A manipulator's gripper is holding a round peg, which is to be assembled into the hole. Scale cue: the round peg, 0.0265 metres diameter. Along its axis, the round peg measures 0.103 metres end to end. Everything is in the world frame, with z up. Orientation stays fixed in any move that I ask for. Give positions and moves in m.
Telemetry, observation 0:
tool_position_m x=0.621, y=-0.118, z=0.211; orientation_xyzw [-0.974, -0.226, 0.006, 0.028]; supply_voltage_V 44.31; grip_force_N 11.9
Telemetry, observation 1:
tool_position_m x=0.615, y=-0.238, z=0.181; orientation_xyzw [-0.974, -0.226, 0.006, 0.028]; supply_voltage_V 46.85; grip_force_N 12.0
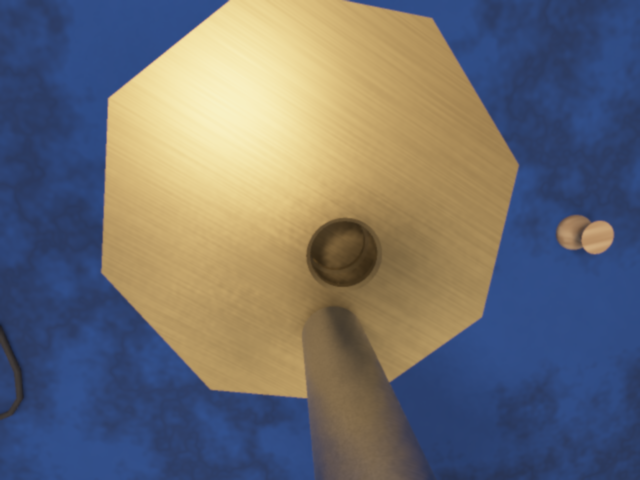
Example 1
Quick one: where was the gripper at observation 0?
x=0.621, y=-0.118, z=0.211
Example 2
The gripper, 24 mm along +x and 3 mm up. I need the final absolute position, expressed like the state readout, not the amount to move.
x=0.639, y=-0.238, z=0.184
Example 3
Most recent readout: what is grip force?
12.0 N
